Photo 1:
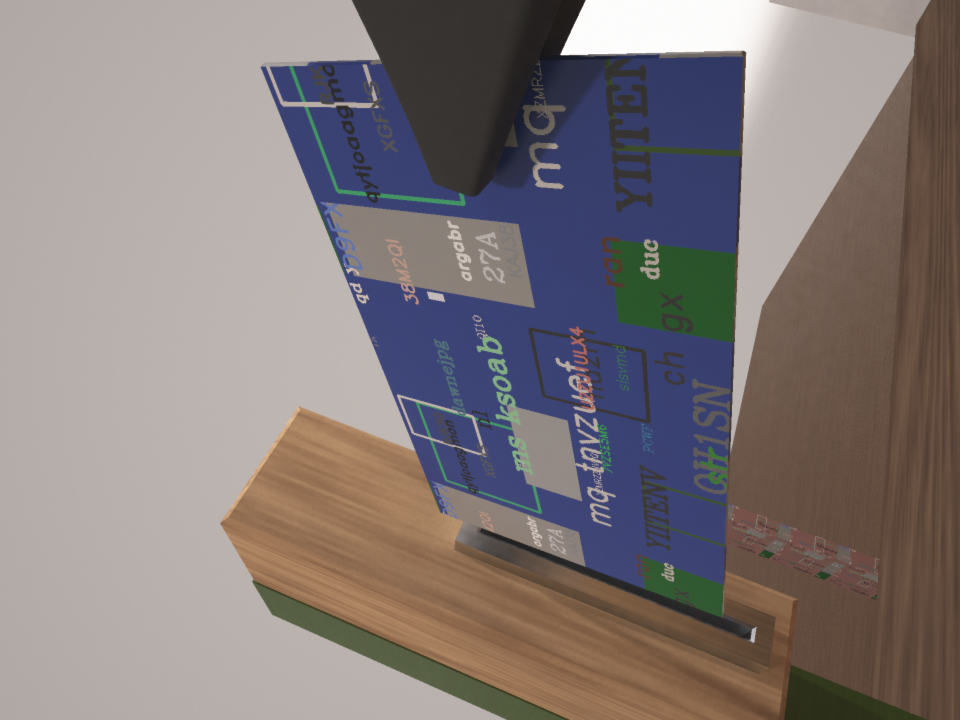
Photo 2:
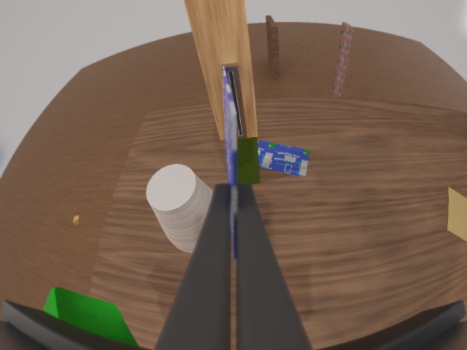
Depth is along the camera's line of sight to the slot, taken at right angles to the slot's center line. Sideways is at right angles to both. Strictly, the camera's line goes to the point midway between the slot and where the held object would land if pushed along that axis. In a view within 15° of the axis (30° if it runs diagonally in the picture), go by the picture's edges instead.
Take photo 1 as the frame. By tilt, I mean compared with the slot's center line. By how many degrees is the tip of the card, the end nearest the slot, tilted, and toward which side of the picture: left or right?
20° to the right
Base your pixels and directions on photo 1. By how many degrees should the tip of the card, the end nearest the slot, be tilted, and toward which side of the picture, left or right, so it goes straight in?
20° to the left
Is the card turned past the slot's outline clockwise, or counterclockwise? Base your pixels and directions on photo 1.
clockwise
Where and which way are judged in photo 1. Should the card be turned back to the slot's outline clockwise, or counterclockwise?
counterclockwise
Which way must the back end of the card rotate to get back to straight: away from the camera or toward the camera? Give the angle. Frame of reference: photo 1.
Toward the camera, 3°
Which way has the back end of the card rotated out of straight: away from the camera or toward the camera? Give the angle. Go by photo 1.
Away from the camera, 3°
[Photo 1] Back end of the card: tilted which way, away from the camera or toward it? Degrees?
Away from the camera, 3°
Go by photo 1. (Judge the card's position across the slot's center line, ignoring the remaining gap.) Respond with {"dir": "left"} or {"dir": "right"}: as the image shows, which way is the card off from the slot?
{"dir": "left"}
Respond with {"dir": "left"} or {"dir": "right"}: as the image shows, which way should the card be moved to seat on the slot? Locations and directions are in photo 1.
{"dir": "right"}
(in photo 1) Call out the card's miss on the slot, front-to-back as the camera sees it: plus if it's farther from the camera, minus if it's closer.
-7.8 mm
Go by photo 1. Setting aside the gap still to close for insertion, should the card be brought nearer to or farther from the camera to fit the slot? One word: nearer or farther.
farther
